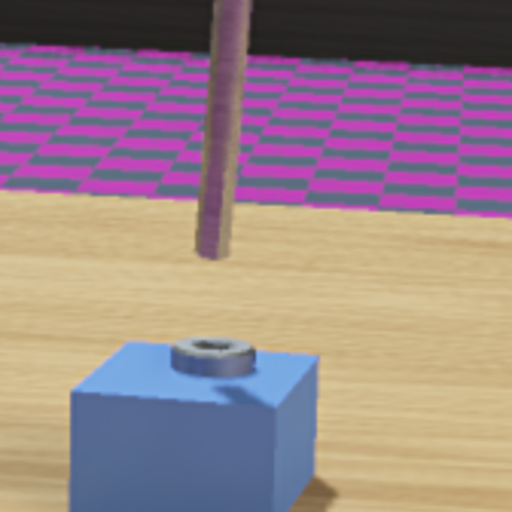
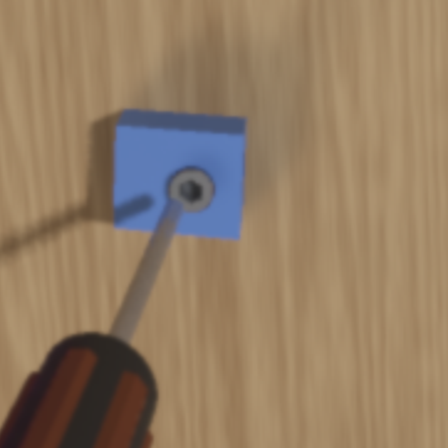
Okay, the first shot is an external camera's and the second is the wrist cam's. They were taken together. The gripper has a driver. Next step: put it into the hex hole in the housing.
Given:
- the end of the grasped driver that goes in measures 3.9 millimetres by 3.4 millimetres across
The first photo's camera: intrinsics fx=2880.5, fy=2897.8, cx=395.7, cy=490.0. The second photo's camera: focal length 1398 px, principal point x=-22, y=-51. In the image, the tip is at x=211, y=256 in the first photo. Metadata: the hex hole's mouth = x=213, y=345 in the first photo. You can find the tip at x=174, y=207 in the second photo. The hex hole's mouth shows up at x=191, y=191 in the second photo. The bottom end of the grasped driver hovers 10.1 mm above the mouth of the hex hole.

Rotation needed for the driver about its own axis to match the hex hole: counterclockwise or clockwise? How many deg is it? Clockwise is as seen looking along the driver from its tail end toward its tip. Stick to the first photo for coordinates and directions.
Unclear from this view: probably between 12 degrees clockwise and 19 degrees counterclockwise. A closer look or another angle would help.

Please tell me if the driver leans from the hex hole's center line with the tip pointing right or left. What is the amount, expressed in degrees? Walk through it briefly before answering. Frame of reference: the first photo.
Tip at x=211, y=256
20 mm back along its center line: x=227, y=71
If it were straight, that would be at x=216, y=68
The difference has a component of 10.2 px right
At about 9.52 px/mm, that's 10.2 / 9.52 = 1.1 mm
Its tail end leans asin(1.1 / 20) = 3° that way, so its tip points left
Answer: Left, 3 degrees

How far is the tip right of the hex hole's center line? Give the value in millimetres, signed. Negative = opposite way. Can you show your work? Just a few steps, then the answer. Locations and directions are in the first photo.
Tip at x=211, y=256, hex hole at x=213, y=345
Gap along the axis ≈ 10.1 mm
Pushed straight in, it lands at x=208, y=349
Its miss has a component of 4.6 px left
Scale that way ≈ 9.22 px/mm
Offset = 4.6 / 9.22 = 0.5 mm
Answer: -0.5

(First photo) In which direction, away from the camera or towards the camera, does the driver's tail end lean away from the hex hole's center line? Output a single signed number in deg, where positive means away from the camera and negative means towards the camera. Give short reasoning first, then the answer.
If it were straight, the driver would be seen about 79° from end-on
It's seen about 75° from end-on
Its tail end leans 79 - 75 = 4° towards the camera, so its tip points away from the camera
Answer: -4

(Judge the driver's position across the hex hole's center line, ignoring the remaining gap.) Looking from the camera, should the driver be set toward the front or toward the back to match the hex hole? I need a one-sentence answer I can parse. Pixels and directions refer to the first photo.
It should be set toward the back.
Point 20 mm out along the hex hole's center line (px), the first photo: x=218, y=161
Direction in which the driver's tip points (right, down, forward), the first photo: [-0.10, 0.94, 0.33]
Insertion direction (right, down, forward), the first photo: [-0.05, 0.96, 0.26]
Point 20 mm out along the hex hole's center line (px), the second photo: x=182, y=225
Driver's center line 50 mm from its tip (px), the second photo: x=124, y=326
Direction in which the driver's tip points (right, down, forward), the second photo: [0.29, -0.21, 0.93]
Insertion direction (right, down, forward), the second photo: [0.23, -0.15, 0.96]
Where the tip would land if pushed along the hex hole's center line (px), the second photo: x=179, y=190
